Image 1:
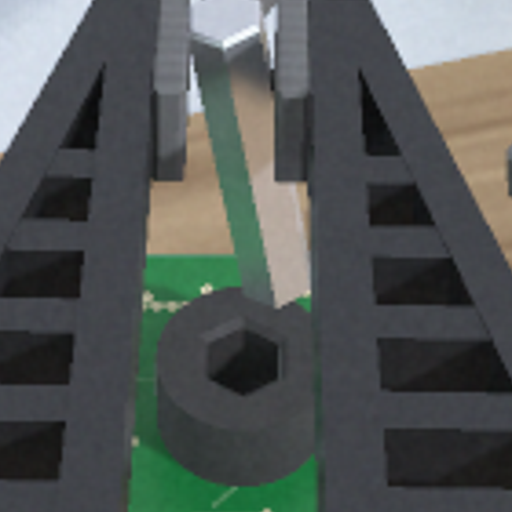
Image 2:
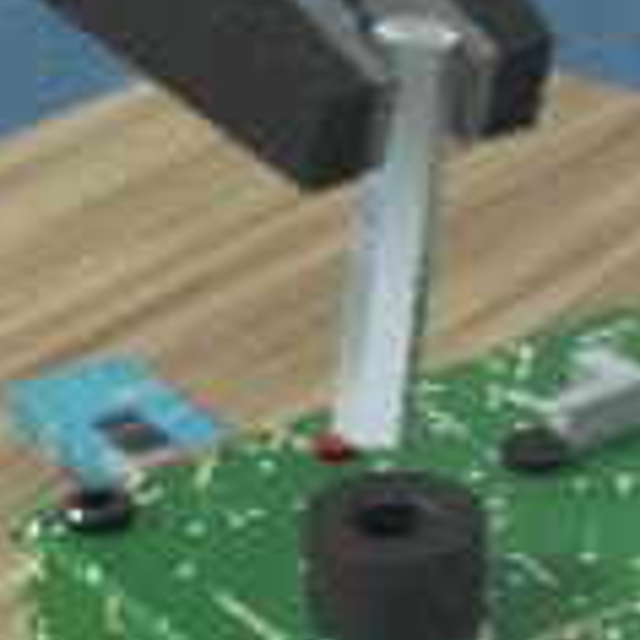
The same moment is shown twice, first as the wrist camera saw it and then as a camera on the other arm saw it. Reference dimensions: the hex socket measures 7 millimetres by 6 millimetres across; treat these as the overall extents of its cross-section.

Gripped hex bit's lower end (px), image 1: (277, 281)
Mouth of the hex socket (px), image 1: (243, 356)
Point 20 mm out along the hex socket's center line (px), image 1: (247, 207)
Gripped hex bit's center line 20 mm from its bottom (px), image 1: (244, 119)
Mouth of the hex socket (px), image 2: (392, 515)
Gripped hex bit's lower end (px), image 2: (371, 437)
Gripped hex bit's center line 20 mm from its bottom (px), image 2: (399, 185)
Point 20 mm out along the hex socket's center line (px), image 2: (383, 282)
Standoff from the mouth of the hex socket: 8 mm
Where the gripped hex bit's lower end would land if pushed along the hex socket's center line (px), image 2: (376, 534)
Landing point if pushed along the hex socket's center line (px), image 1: (275, 341)

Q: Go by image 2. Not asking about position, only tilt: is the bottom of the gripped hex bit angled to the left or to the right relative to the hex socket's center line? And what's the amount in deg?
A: 8° left

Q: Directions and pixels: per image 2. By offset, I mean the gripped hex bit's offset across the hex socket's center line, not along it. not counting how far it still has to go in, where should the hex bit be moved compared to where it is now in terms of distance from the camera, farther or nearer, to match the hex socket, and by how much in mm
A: farther, 3 mm

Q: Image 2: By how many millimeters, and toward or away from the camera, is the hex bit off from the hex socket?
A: 3 mm toward the camera.

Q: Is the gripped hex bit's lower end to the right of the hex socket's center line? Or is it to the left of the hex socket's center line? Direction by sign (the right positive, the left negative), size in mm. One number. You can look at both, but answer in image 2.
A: -1

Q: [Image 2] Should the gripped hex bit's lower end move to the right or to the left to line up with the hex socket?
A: Right

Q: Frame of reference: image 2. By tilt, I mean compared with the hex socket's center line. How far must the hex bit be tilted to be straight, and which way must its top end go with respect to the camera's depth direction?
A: 4 degrees, top end toward the camera

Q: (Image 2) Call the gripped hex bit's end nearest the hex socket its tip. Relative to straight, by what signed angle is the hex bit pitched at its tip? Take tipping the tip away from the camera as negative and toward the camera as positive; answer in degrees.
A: +4°
